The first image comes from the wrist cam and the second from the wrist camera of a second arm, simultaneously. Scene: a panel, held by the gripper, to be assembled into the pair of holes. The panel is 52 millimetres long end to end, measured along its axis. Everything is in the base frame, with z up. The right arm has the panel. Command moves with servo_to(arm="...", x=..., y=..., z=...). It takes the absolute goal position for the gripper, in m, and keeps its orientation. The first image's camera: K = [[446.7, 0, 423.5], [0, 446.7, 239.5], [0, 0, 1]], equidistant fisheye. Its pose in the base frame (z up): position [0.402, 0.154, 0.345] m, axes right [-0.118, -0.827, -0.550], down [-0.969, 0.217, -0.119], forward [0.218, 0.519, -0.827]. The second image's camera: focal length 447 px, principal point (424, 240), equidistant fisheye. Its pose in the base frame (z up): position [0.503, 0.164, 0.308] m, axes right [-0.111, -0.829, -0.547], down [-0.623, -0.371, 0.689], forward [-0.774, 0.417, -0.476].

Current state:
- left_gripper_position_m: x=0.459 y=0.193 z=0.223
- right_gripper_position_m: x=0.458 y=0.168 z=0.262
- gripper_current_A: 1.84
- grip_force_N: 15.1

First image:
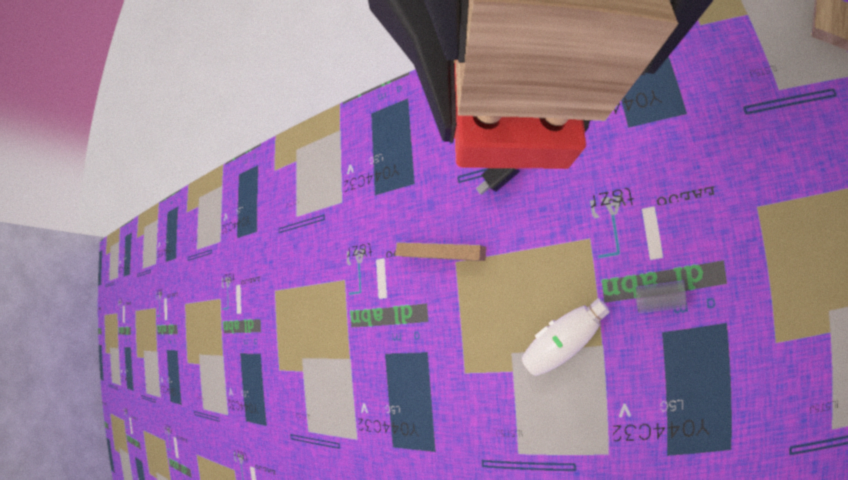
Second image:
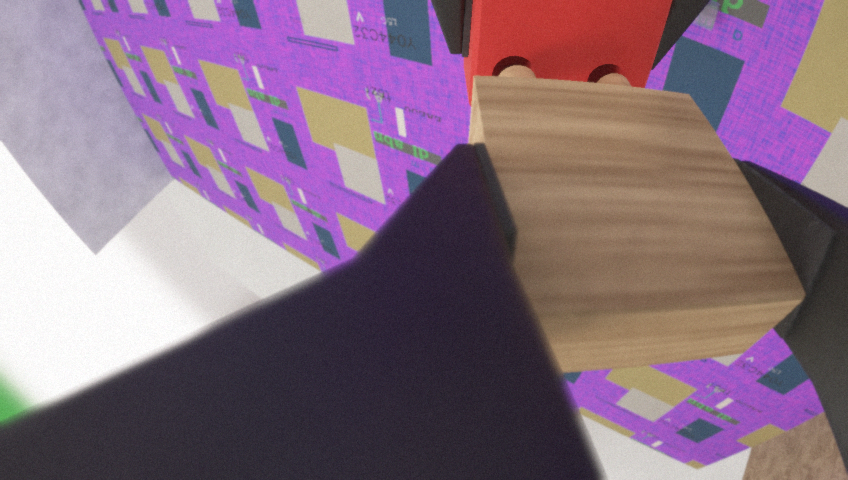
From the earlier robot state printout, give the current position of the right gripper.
x=0.458 y=0.168 z=0.262
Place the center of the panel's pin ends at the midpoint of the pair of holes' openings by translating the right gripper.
servo_to(arm="right", x=0.458, y=0.169, z=0.260)
